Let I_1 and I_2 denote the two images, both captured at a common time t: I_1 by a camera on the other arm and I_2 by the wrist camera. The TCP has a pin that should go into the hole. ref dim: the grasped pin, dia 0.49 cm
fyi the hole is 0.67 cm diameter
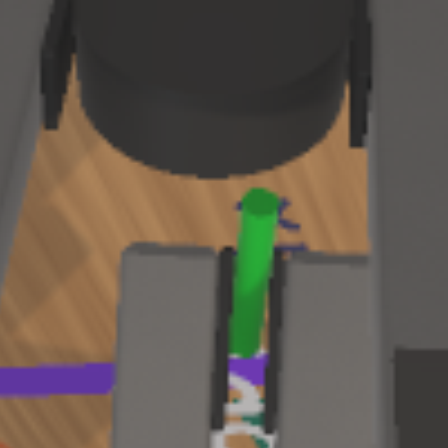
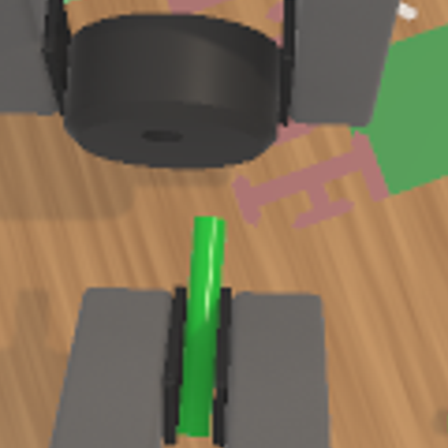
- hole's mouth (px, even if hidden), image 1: (201,121)
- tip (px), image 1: (260,202)
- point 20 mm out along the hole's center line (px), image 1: (198,226)
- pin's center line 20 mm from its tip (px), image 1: (250,293)
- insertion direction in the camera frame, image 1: [0.04, -0.78, -0.63]
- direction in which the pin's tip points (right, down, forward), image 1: [0.08, -0.75, -0.66]
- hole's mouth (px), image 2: (162,136)
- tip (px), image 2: (210,219)
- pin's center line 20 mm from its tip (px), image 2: (200,351)
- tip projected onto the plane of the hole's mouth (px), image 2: (214,136)
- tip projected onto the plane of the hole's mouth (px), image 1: (264,132)

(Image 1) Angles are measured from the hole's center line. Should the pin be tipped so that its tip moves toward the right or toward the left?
Its tip should move toward the left.

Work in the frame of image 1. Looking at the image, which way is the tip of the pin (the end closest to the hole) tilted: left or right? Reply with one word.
right

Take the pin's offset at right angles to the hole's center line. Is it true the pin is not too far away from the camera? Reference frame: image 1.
Yes

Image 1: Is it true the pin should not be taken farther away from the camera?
No
